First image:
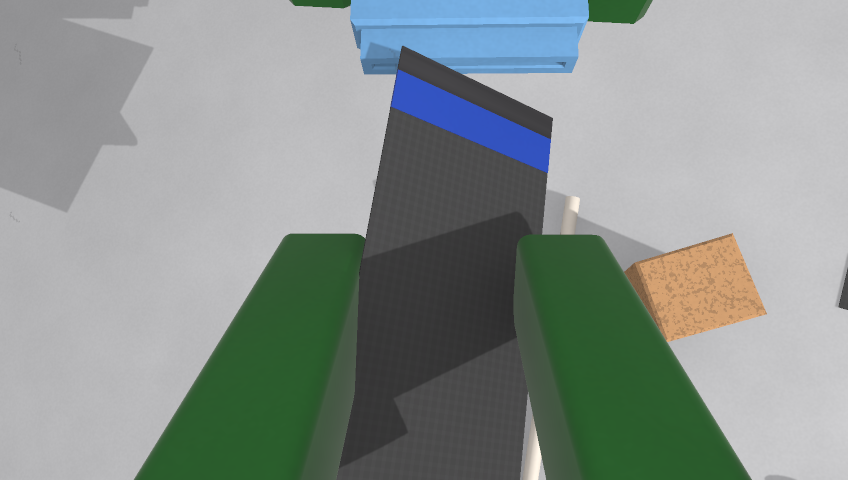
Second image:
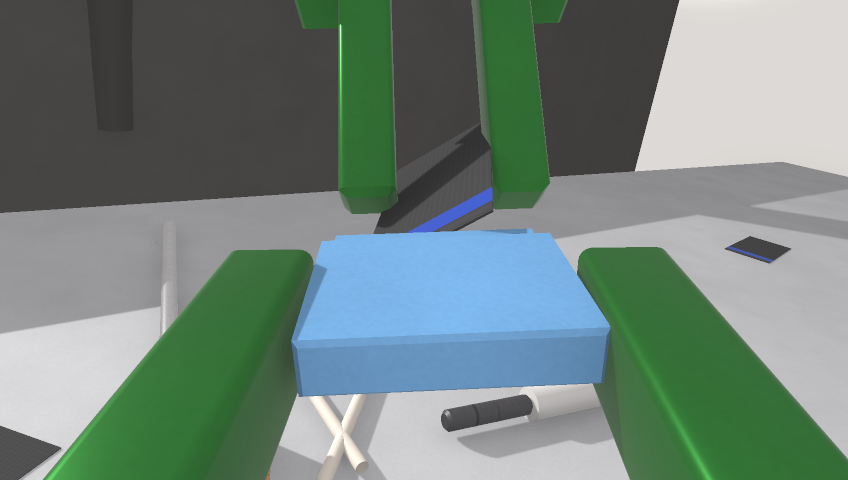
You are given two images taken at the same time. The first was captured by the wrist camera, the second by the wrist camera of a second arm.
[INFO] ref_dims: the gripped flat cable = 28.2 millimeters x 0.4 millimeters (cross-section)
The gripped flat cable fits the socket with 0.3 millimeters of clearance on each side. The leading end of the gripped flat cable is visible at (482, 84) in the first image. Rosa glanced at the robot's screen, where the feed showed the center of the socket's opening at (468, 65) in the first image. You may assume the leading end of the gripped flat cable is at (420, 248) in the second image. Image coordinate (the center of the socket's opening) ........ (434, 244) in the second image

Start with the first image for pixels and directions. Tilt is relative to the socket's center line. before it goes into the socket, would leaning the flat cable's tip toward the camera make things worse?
no

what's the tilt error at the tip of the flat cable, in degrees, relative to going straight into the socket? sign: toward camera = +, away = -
-4.4°

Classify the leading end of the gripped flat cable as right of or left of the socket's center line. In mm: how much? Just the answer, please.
right, 2.1 mm

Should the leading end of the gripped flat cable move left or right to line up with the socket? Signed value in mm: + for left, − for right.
2.1

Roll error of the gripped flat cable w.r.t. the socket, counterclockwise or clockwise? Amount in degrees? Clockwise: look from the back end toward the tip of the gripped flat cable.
clockwise, 31.2°

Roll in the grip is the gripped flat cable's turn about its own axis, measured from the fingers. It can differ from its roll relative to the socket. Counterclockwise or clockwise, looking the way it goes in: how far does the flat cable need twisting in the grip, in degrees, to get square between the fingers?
counterclockwise, 31.5 degrees

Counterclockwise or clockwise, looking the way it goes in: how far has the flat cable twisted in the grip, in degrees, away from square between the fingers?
clockwise, 31.5 degrees

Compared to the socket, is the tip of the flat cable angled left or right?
Right.

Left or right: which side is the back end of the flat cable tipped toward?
Left

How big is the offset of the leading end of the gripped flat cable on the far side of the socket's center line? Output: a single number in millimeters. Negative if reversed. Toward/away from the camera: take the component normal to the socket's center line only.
1.8

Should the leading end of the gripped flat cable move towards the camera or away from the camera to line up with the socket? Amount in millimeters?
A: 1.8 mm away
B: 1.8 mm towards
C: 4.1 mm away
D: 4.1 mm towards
B
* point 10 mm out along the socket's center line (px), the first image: (468, 126)
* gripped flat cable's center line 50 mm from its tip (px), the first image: (436, 422)
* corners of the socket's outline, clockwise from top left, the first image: (375, 64), (562, 63), (561, 66), (375, 68)
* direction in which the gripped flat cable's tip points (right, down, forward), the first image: [0.15, -0.94, 0.30]
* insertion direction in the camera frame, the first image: [0.01, -0.97, 0.24]
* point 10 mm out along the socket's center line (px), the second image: (431, 222)
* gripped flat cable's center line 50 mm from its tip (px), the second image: (440, 154)
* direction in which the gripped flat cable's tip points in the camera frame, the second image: [-0.09, 0.45, -0.89]
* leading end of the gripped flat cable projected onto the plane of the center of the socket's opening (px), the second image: (421, 254)
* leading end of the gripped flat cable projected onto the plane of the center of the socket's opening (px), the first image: (482, 71)
